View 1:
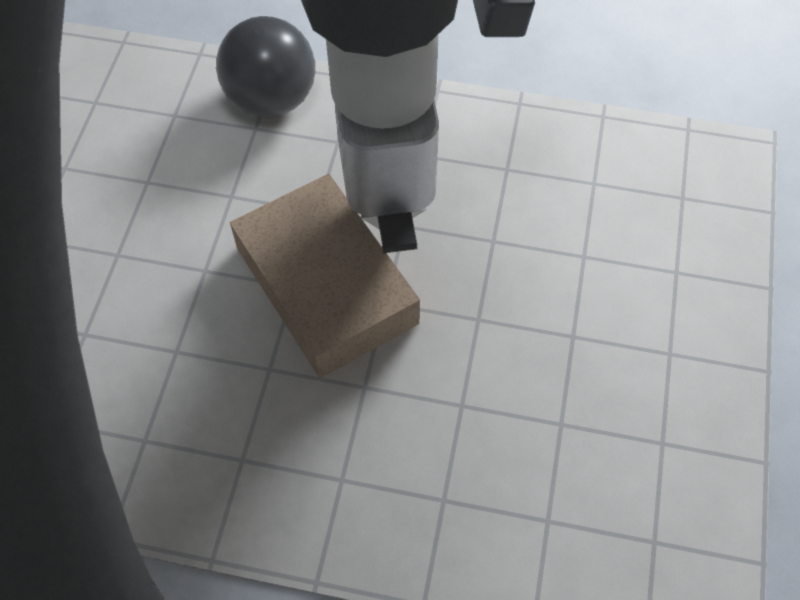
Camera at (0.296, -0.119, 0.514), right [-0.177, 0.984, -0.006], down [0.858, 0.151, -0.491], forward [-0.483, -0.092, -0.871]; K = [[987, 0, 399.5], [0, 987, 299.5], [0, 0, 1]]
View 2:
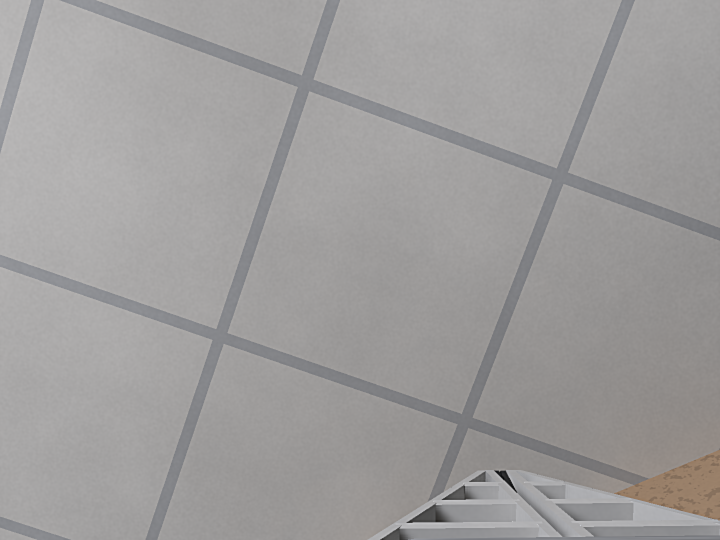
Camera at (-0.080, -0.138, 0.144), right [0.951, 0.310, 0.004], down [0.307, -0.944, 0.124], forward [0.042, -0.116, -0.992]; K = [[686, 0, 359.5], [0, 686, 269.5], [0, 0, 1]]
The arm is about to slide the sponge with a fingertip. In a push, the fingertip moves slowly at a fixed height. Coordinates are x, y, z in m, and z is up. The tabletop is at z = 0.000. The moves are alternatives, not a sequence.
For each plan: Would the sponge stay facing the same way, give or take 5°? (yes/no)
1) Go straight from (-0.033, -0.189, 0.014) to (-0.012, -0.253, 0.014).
no
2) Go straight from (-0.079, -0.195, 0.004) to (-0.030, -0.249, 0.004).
no
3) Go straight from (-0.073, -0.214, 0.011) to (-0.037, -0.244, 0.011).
no
